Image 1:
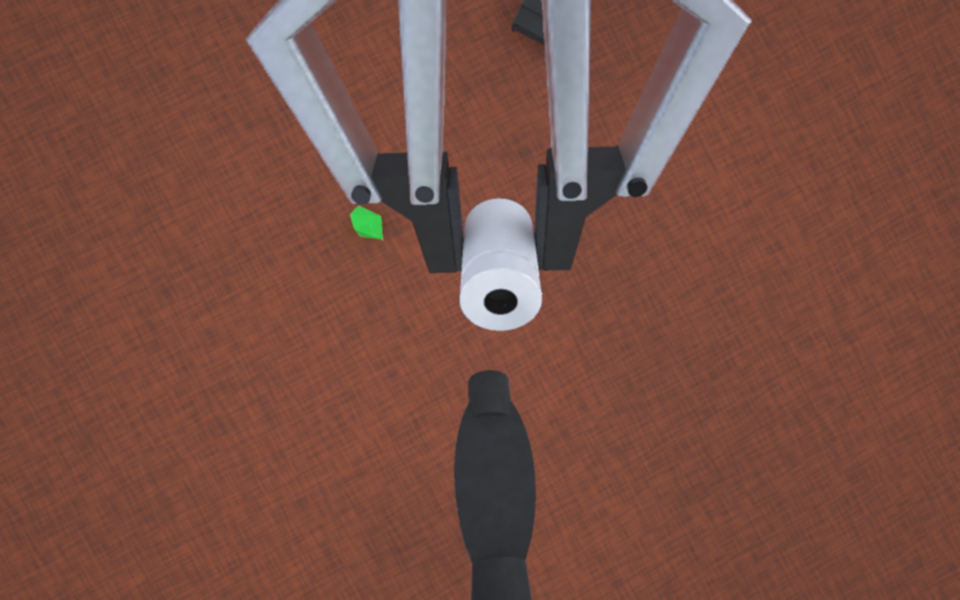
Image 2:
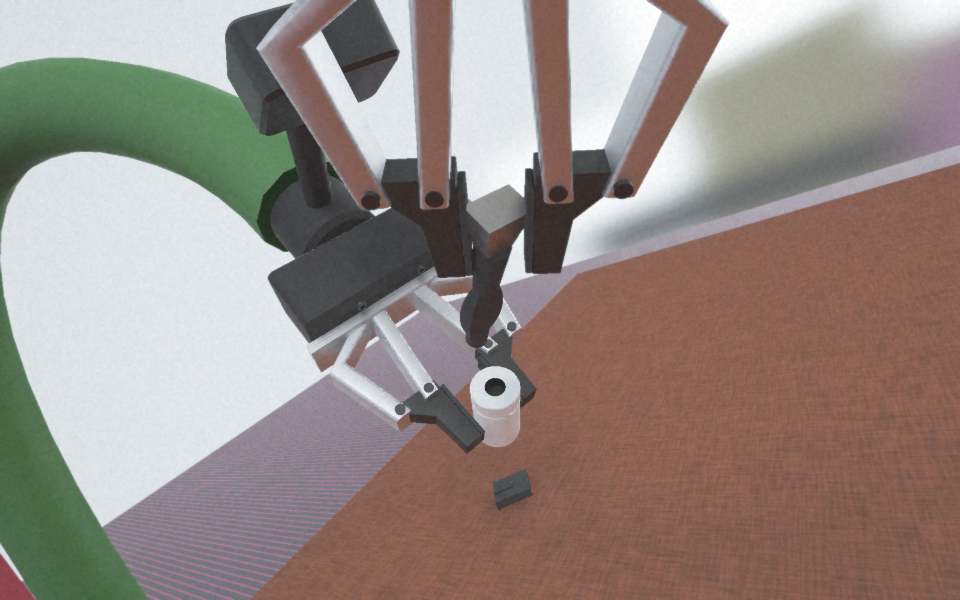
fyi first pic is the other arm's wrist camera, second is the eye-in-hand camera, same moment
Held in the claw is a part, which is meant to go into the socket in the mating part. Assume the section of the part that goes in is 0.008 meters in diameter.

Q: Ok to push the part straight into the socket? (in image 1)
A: No. Tilt the part's rear end 2.7° left and 10.5° toward the camera, pivoting on its tip. Shift the part 0.29 cm right and 0.55 cm away from the camera. Then slide it straight in.
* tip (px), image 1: x=488, y=380
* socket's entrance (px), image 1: x=500, y=302
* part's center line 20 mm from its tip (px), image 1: x=494, y=485
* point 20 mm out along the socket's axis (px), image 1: x=502, y=362
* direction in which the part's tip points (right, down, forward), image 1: [-0.05, -0.77, 0.63]
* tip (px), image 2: x=476, y=338
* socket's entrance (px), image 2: x=495, y=386
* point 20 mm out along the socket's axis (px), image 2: x=493, y=358
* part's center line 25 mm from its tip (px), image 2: x=483, y=298
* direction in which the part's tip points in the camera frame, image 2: [-0.11, 0.58, 0.81]
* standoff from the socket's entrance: 2.95 cm
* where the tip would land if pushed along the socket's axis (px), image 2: x=480, y=382
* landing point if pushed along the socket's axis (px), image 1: x=488, y=284

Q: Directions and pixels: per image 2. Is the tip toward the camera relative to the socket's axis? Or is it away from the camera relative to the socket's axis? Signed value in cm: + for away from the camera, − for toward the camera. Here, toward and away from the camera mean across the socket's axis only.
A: 0.27

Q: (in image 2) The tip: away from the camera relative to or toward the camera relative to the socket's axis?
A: away
